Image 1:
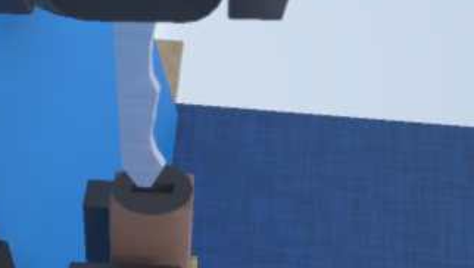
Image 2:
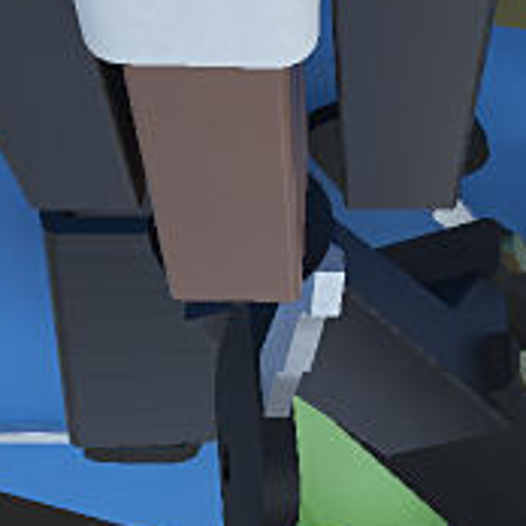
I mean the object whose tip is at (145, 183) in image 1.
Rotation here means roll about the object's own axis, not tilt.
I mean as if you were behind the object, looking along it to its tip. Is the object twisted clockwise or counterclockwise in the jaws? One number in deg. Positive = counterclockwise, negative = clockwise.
-7
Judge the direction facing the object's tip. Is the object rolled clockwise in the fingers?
no
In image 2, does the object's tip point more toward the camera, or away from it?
toward
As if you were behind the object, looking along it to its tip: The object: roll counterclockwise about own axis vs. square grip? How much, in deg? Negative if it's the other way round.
-7
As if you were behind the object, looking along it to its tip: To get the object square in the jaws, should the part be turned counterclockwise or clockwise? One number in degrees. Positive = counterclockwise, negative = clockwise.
7
